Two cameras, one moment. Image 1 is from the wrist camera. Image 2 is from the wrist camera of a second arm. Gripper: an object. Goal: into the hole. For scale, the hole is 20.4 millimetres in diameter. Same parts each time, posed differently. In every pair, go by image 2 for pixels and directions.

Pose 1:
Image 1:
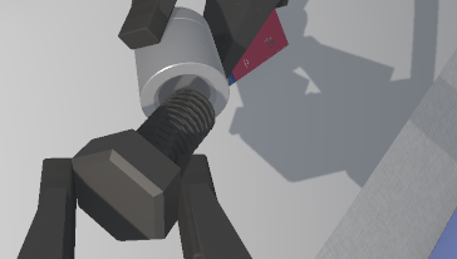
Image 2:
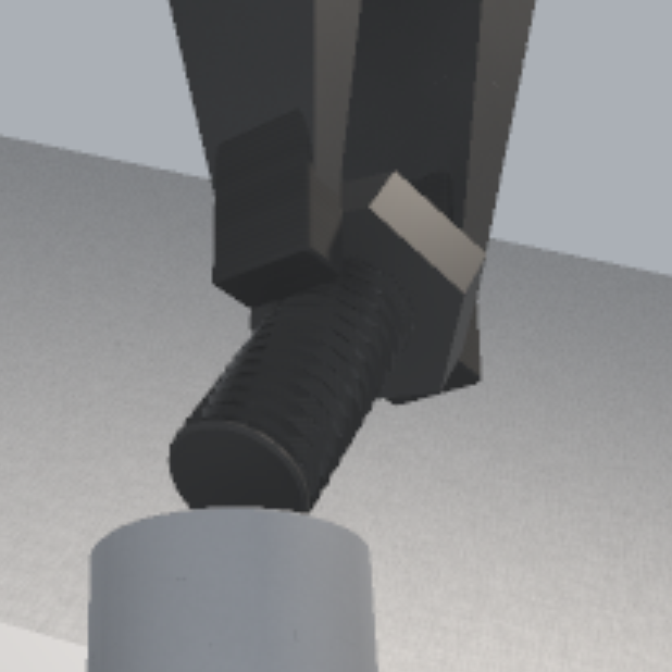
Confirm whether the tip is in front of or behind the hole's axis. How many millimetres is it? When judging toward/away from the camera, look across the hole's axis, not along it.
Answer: 1.8 mm in front
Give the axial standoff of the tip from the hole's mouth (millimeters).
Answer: 8.8

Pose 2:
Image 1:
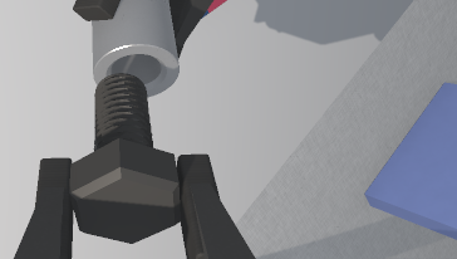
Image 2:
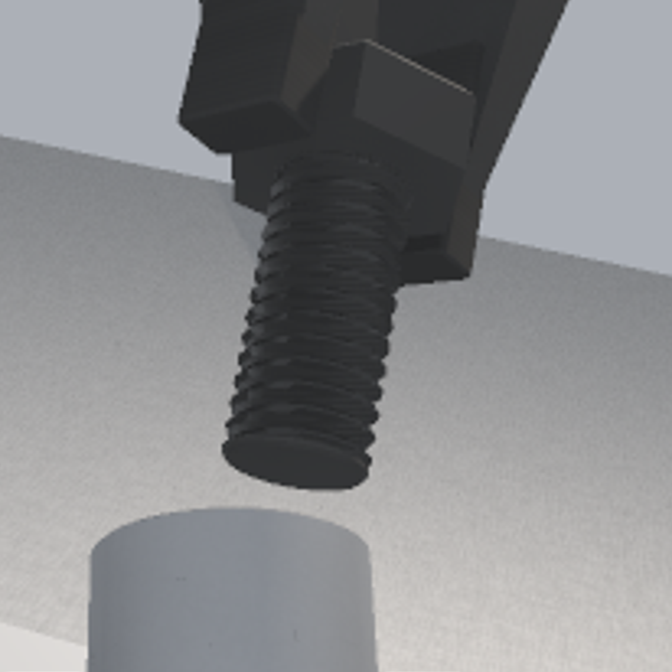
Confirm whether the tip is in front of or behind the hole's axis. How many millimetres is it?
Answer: 2.7 mm behind
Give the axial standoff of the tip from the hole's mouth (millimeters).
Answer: 12.9

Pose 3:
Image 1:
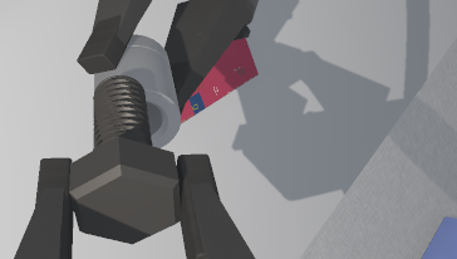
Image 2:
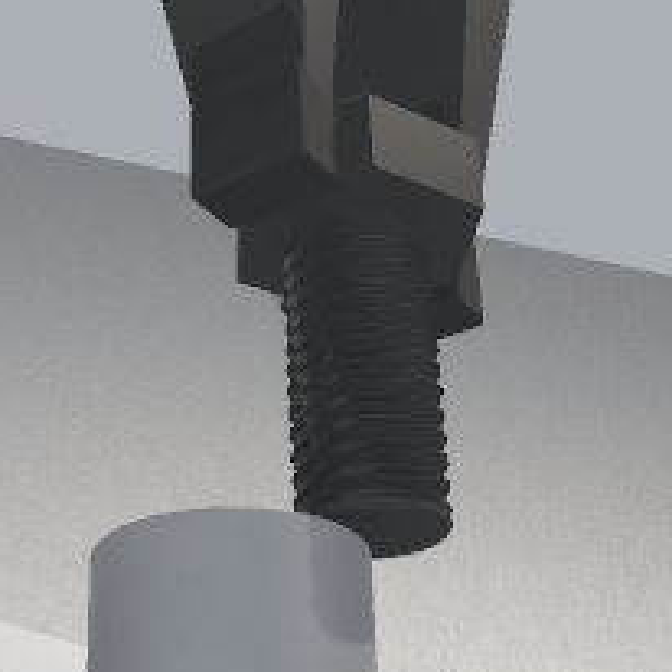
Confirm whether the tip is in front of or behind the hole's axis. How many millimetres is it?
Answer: 1.8 mm in front
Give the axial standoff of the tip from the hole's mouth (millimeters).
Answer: 1.6
